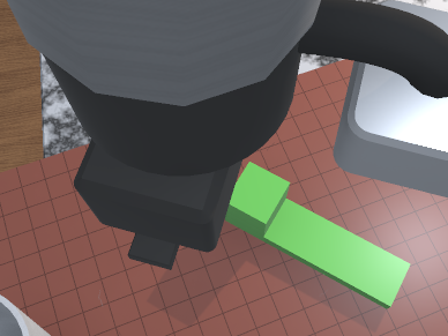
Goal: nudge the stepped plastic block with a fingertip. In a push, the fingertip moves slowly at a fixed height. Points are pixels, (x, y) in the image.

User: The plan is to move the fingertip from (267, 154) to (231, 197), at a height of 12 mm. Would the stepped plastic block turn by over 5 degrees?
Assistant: Yes.
